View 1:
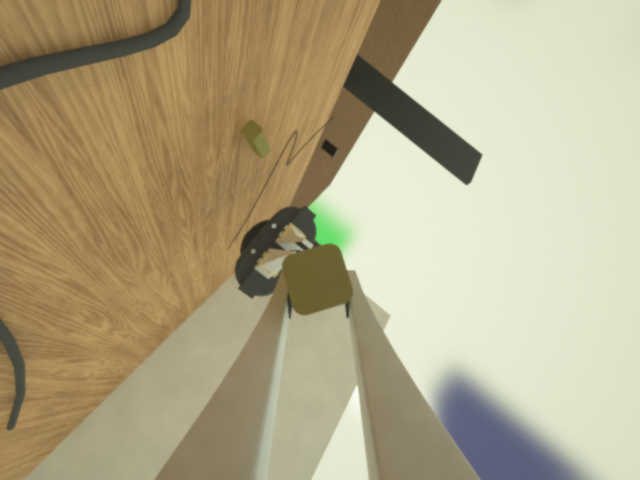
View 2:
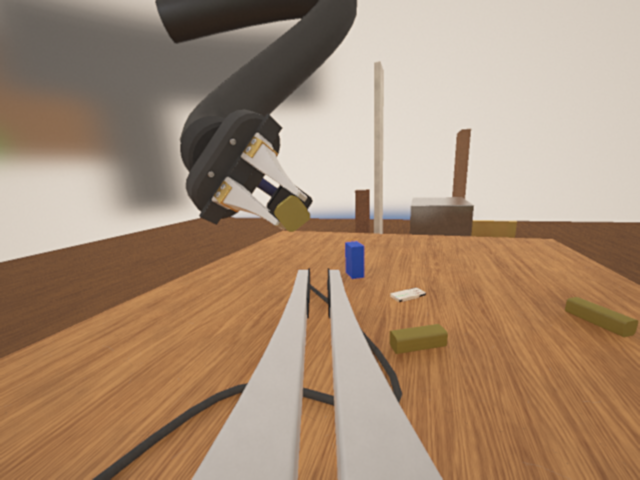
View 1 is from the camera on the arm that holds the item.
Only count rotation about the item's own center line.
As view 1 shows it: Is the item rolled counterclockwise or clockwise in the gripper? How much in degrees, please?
counterclockwise, 17°
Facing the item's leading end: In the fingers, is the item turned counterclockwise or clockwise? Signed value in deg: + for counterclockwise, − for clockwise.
-17
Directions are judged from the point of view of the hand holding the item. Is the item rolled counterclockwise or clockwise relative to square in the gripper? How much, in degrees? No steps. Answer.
counterclockwise, 17°
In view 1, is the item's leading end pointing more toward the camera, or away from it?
away
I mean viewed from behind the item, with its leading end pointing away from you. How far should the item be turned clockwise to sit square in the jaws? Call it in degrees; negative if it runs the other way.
17
